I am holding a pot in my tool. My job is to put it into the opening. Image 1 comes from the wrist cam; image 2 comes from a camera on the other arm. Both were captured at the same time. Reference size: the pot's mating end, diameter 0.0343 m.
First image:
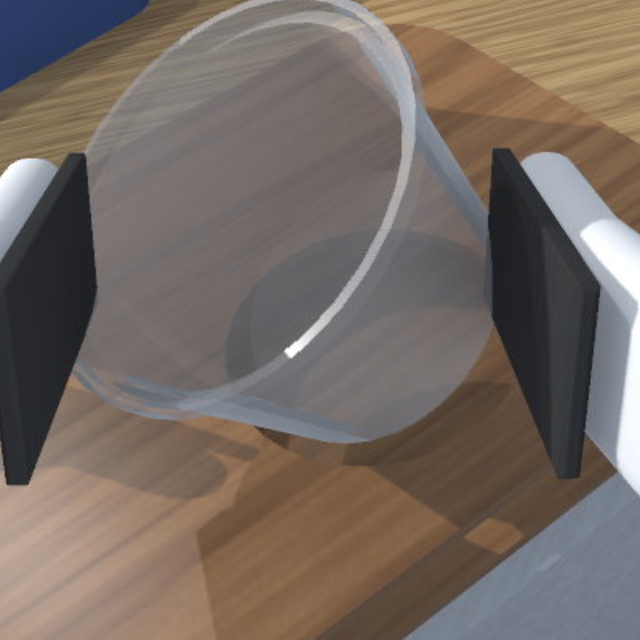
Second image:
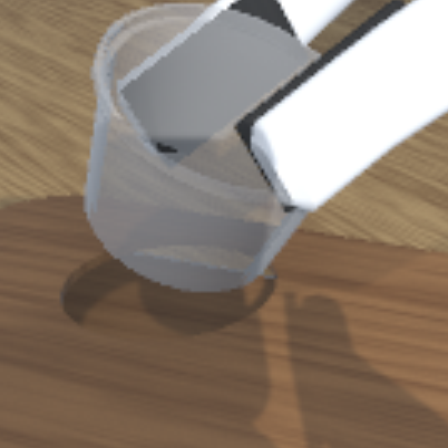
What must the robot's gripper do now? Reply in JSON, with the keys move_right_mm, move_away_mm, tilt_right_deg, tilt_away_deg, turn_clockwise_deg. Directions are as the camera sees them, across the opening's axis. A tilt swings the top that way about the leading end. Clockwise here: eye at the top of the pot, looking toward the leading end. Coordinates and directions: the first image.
{"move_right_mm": -0.3, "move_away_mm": 4.1, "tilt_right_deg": 26, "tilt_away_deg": 11, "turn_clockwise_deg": 0}
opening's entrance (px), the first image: [371, 335]
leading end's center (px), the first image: [366, 298]
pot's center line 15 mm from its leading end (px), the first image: [292, 244]
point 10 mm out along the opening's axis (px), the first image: [360, 282]
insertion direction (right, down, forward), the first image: [0.18, 0.71, 0.68]
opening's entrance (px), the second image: [168, 285]
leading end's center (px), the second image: [180, 218]
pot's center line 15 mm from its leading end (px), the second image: [207, 155]
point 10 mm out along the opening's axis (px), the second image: [162, 234]
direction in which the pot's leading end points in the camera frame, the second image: [-0.29, 0.61, 0.74]
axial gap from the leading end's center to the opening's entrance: 12 mm
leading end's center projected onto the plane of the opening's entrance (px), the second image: [186, 277]
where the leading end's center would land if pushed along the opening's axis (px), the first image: [379, 360]
